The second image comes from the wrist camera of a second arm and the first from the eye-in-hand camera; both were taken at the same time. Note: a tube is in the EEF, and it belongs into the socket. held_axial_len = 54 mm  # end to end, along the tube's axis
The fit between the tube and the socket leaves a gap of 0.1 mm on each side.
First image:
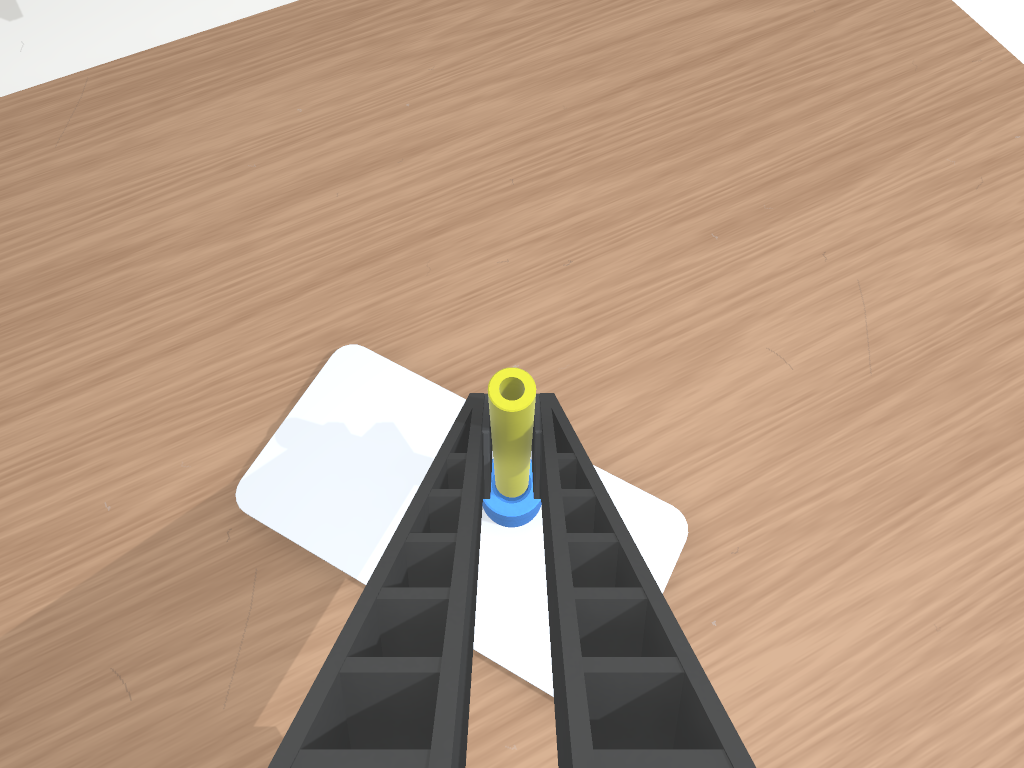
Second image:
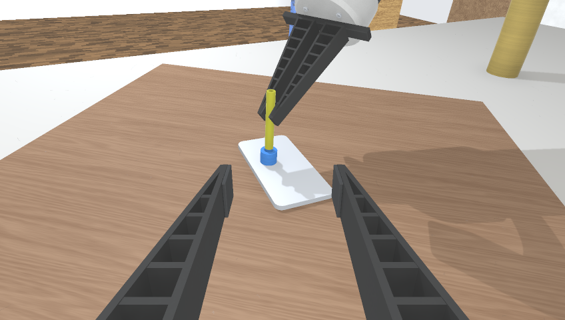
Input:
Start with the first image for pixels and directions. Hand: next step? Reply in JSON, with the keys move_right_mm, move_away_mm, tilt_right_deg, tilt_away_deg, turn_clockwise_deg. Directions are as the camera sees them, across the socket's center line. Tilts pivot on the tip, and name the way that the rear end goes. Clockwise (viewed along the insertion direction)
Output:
{"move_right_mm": -0.1, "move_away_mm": 0.0, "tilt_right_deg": 0, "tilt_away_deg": 0, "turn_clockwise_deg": 0}
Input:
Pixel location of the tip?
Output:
(511, 481)
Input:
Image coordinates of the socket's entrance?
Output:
(511, 483)
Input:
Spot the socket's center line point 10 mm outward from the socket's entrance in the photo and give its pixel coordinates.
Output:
(511, 471)
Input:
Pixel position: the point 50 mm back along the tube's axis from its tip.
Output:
(511, 398)
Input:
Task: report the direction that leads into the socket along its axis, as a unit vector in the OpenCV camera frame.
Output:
[0.00, 0.40, 0.91]
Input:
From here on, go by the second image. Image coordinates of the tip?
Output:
(268, 147)
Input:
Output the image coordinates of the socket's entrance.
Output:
(268, 149)
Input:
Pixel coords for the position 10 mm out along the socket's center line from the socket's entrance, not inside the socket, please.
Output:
(269, 140)
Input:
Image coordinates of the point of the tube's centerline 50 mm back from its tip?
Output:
(270, 95)
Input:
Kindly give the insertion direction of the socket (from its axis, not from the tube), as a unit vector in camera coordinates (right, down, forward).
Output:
[-0.06, 0.84, 0.54]
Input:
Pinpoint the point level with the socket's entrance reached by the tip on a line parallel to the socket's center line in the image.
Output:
(268, 149)
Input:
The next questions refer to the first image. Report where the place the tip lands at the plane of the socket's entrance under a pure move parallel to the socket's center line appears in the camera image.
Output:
(511, 483)
